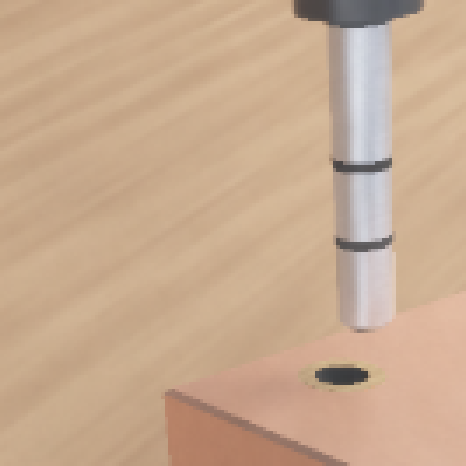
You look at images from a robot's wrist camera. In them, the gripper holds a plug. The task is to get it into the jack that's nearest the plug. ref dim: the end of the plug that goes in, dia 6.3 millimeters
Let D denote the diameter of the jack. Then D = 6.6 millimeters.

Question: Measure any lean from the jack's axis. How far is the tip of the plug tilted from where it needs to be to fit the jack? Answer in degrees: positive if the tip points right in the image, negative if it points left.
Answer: +3°
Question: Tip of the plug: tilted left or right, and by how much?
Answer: Right by 3°
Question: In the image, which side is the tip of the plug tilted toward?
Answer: Right
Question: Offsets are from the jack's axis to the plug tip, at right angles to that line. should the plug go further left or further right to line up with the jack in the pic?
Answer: further left
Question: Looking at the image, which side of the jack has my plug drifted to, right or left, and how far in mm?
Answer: Right, 3 mm
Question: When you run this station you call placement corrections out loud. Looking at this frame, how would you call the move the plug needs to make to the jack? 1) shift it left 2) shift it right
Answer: 1
